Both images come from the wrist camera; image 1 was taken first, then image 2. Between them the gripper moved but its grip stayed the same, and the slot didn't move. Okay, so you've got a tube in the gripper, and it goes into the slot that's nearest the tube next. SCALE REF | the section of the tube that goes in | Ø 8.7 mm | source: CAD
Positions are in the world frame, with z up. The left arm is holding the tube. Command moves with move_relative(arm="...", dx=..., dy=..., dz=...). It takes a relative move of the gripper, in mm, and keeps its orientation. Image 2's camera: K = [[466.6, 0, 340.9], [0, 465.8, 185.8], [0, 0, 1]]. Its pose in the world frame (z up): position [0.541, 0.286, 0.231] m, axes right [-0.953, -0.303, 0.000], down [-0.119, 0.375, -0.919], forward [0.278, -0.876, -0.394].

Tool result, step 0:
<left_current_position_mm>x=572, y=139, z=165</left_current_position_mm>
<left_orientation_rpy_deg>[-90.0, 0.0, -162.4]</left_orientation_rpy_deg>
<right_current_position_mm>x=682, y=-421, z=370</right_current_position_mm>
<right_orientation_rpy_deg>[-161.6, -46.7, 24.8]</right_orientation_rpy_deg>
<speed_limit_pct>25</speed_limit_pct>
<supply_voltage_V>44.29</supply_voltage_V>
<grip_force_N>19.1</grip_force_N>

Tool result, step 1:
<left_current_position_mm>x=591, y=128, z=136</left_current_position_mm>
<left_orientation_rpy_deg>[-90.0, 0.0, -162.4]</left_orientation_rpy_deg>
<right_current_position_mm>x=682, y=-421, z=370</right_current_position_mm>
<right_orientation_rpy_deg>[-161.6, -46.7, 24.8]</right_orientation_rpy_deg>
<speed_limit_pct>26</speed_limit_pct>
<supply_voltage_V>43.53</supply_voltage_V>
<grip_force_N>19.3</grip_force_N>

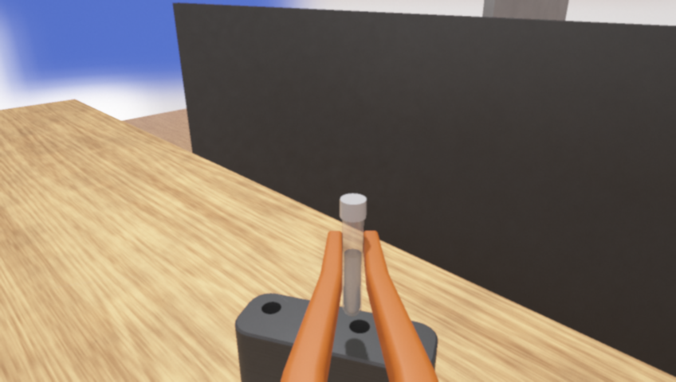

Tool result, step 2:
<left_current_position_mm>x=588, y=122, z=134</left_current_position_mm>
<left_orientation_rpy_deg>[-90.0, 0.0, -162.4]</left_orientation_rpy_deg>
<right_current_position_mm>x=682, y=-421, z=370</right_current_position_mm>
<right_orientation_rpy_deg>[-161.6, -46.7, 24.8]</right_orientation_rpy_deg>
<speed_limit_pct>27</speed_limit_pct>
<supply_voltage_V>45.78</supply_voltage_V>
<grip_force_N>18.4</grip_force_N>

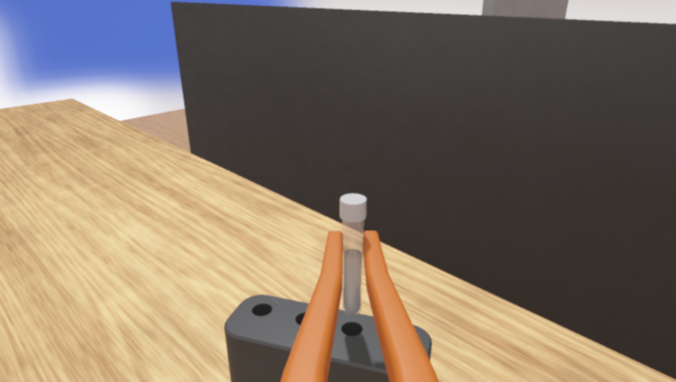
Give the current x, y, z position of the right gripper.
x=682, y=-421, z=370

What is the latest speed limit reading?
27%

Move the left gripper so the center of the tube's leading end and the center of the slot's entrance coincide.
move_relative(arm="left", dx=0, dy=0, dz=-8)
